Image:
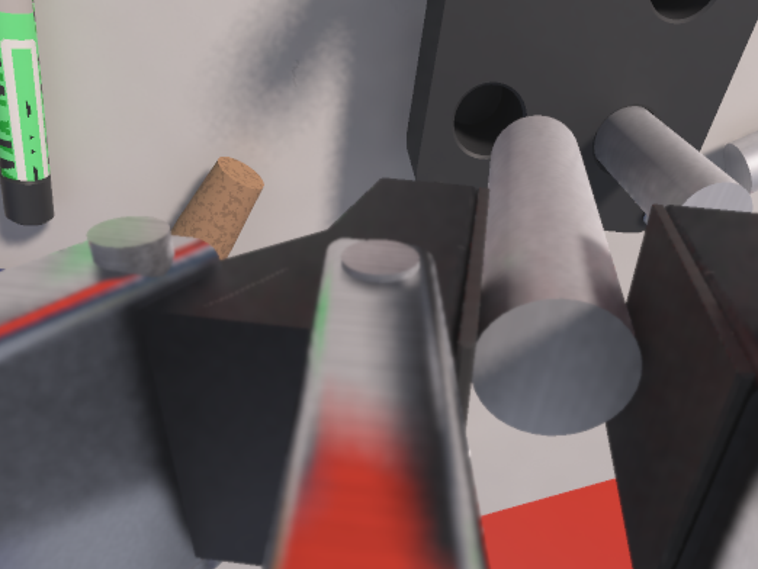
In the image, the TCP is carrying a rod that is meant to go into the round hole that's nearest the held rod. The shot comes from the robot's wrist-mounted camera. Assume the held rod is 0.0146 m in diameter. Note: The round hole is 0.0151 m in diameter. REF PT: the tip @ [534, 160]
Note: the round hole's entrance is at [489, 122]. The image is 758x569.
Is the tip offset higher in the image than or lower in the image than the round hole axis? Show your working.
Tip at [534, 160], round hole at [489, 122]
Gap along the axis ≈ 34.8 mm
Pushed straight in, it lands at [491, 97]
Its miss has a component of 25.2 px up in the image
Scale that way ≈ 4.82 px/mm
Offset = 25.2 / 4.82 = 5.2 mm
=> Higher
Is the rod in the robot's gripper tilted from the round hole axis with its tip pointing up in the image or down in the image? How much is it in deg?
5° down
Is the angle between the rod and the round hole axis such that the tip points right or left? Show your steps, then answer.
Tip at [534, 160]
50 mm back along its center line: [548, 313]
If it were straight, that would be at [660, 345]
The difference has a component of 113.2 px left
At about 9.49 px/mm, that's 113.2 / 9.49 = 11.9 mm
Its tail end leans asin(11.9 / 50) = 14° that way, so its tip points right
=> Right
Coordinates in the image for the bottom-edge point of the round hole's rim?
[487, 156]
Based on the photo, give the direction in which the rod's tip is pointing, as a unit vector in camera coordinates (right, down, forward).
[0.11, -0.54, 0.83]
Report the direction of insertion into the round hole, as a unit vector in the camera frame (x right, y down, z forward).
[-0.13, -0.61, 0.78]
